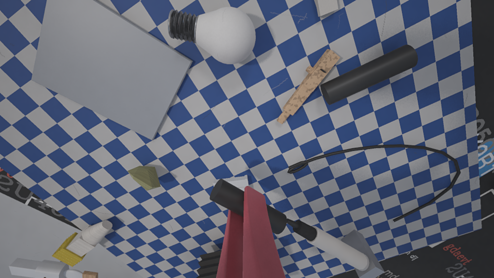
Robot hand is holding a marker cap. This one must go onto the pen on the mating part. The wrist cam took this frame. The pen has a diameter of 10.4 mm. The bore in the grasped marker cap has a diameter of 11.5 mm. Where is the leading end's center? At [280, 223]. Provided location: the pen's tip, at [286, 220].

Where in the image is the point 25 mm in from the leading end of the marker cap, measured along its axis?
[250, 208]

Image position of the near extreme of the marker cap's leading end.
[285, 227]

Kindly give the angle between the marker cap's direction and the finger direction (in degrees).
90.0

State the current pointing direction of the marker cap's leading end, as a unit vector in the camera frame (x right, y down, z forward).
[0.80, 0.53, 0.28]

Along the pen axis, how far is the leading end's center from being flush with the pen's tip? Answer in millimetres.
10 mm

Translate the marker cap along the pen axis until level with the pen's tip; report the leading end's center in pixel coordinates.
[290, 229]

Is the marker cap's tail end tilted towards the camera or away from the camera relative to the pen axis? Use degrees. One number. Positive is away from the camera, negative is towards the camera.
0.0

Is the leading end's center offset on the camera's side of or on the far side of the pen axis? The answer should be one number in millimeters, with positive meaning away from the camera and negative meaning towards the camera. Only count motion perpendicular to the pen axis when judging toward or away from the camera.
-8

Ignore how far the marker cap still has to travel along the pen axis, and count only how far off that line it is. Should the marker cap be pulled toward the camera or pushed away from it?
pushed

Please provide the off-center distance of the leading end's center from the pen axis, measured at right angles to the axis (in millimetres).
9
